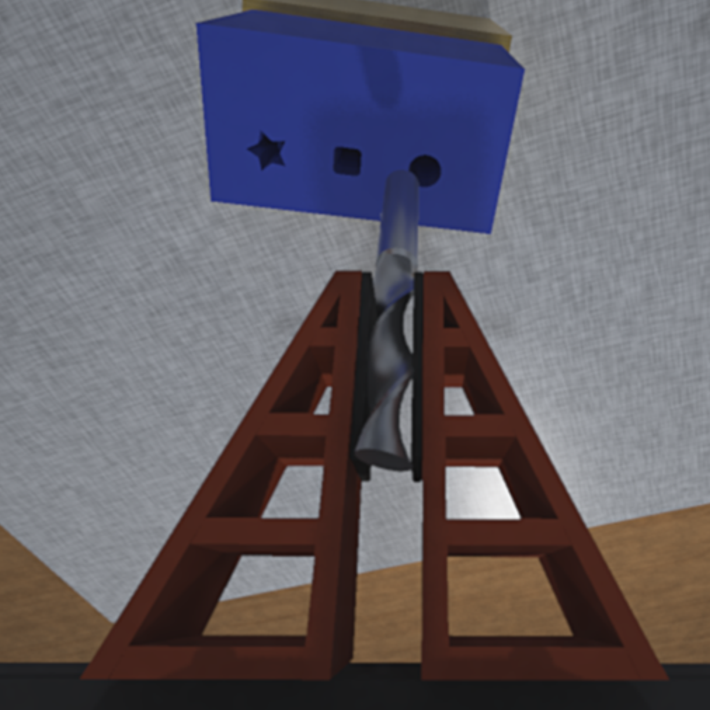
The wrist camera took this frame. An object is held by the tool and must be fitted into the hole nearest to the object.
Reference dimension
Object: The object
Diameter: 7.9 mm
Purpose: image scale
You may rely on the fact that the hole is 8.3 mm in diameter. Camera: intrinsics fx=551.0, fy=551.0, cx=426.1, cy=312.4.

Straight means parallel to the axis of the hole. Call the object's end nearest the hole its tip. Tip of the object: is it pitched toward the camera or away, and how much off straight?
Toward, 7°
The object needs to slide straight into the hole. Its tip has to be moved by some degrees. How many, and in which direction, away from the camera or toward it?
7 degrees, away from the camera.
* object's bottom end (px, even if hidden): [401, 184]
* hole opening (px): [424, 171]
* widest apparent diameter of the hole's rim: 33 px
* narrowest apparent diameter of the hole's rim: 32 px
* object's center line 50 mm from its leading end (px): [393, 322]
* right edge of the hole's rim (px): [441, 172]
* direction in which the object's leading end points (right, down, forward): [-0.01, -0.63, 0.78]
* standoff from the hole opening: 9.8 mm
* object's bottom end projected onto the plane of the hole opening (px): [403, 171]
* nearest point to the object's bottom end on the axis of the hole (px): [424, 184]
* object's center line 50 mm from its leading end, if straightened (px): [390, 290]
